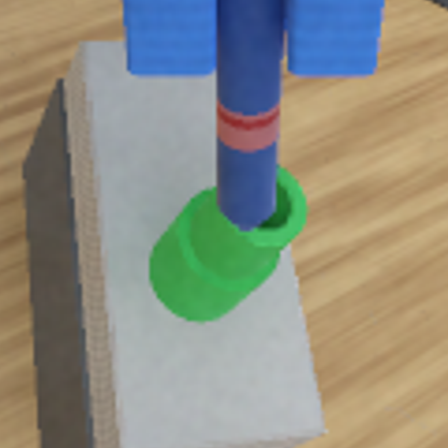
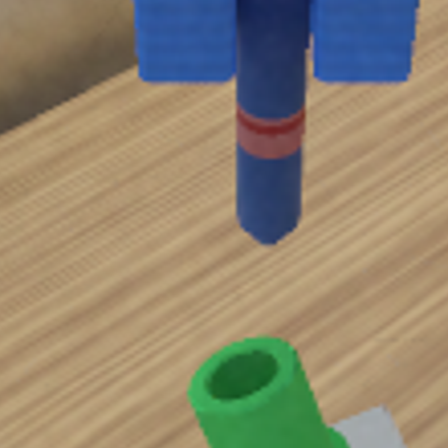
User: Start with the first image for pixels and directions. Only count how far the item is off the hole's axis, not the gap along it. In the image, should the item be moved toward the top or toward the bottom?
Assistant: Top
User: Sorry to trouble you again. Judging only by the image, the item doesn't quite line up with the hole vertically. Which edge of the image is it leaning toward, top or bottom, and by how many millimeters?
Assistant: Bottom, 9.6 mm
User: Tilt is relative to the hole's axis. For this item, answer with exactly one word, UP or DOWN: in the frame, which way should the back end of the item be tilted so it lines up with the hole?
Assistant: DOWN
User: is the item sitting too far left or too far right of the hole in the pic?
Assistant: too far left
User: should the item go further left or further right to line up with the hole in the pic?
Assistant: further right
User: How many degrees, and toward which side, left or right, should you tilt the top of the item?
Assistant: 18 degrees, right
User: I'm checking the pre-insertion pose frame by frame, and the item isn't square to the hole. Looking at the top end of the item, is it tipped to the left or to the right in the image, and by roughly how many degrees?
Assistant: To the left, about 18°
